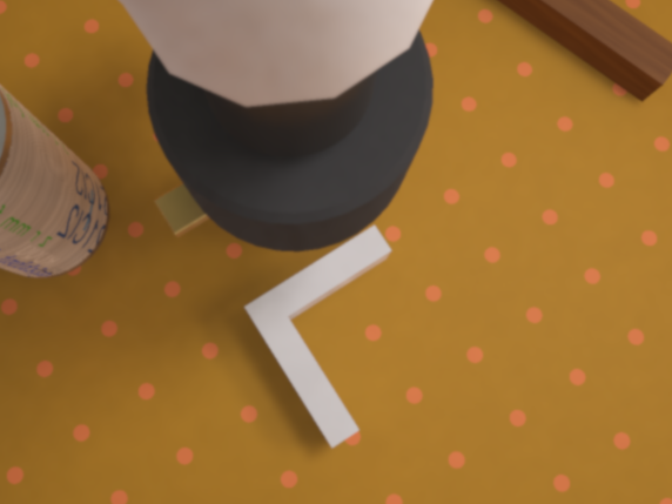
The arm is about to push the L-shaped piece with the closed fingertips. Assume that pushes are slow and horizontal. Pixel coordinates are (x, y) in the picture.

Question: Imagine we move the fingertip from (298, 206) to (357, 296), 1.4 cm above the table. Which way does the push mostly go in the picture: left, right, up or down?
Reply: down

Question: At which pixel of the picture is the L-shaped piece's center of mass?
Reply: (314, 326)

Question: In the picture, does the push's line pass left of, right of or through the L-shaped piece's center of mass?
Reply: Right of it

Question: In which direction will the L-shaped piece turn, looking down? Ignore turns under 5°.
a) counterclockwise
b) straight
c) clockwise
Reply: c
